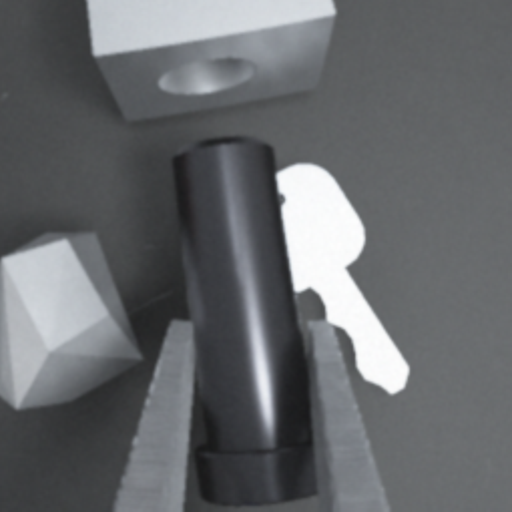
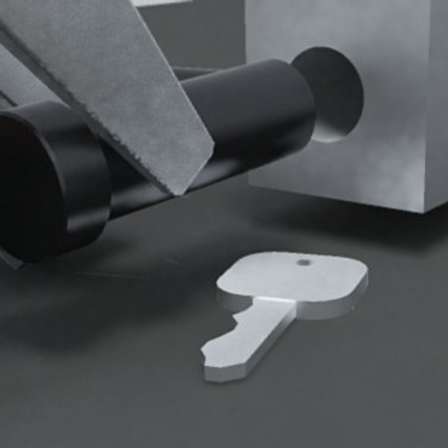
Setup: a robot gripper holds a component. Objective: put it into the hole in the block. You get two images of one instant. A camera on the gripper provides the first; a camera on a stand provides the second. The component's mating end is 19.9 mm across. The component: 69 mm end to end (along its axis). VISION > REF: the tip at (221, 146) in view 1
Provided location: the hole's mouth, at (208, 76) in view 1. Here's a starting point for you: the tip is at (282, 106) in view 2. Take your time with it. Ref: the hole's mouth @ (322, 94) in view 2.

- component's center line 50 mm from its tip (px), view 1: (256, 396)
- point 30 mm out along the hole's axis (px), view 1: (236, 218)
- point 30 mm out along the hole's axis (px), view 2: (237, 119)
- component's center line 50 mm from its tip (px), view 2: (100, 162)
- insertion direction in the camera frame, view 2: [0.63, -0.28, 0.73]
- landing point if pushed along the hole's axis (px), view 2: (322, 94)
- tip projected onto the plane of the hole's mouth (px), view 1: (208, 76)

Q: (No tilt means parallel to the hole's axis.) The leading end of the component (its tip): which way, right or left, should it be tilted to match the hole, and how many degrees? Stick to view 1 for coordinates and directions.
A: Left, 4°

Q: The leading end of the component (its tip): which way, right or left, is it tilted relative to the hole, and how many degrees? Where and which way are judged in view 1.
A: Right, 4°

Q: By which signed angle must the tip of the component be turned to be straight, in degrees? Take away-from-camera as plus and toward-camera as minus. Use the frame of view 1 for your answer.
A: +2°

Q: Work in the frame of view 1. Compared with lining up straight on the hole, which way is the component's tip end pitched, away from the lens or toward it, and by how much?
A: Toward the lens, 2°
